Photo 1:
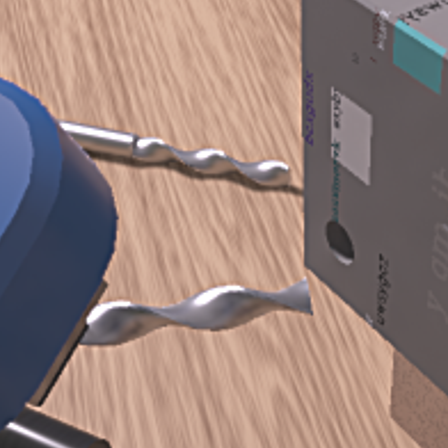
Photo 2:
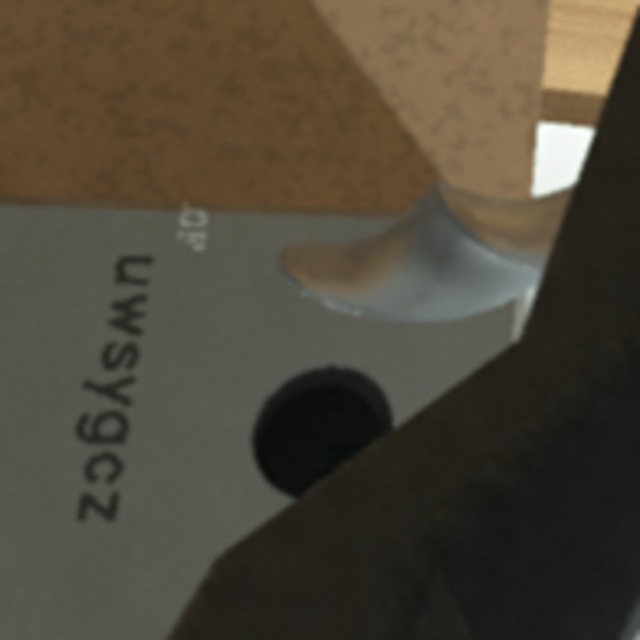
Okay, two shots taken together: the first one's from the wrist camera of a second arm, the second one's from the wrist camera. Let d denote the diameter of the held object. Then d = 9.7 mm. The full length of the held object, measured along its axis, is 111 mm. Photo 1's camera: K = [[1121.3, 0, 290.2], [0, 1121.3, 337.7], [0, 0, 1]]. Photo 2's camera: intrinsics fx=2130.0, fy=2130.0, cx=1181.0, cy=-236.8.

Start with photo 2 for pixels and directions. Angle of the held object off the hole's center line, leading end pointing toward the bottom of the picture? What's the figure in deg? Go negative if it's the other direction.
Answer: 2

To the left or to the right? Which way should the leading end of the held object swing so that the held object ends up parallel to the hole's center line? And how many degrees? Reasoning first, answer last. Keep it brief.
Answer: Leading end at (336, 274)
20 mm back along its center line: (480, 241)
If it were straight, that would be at (340, 243)
The difference has a component of 140.7 px to the right
At about 15.44 px/mm, that's 140.7 / 15.44 = 9.1 mm
Its rear end leans asin(9.1 / 20) = 27° that way, so its leading end points to the left
Final answer: right, 27 deg

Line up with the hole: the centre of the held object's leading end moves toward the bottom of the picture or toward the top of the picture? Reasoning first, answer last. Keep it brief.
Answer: Leading end at (336, 274), hole at (323, 432)
Gap along the axis ≈ 8.6 mm
Pushed straight in, it lands at (334, 286)
Its miss has a component of 147.1 px toward the top of the picture
Scale that way ≈ 13.37 px/mm
Offset = 147.1 / 13.37 = 11.0 mm
Final answer: down

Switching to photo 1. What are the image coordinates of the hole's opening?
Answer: (339, 242)

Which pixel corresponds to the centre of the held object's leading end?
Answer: (309, 296)

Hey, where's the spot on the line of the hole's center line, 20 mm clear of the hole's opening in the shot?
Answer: (263, 279)

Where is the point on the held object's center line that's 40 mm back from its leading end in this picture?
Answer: (128, 321)

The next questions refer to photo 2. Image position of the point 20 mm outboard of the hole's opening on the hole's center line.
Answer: (325, 420)

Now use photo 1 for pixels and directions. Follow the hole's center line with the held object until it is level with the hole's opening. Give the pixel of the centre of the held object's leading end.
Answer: (340, 280)

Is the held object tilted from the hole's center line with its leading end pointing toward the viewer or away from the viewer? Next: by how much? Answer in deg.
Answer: toward, 20 deg

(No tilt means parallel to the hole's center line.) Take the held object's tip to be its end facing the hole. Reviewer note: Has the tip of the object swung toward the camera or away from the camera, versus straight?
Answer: The tip has swung 20° toward the camera.
